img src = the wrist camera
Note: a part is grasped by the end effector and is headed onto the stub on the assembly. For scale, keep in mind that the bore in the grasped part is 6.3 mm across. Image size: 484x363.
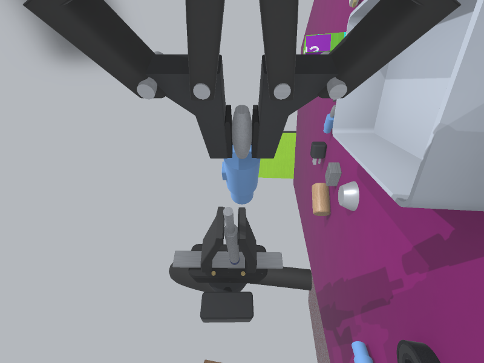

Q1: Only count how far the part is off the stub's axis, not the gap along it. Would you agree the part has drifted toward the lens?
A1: No
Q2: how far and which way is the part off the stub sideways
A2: 9.0 mm right
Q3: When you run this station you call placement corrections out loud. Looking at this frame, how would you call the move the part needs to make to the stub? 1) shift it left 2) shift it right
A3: 1
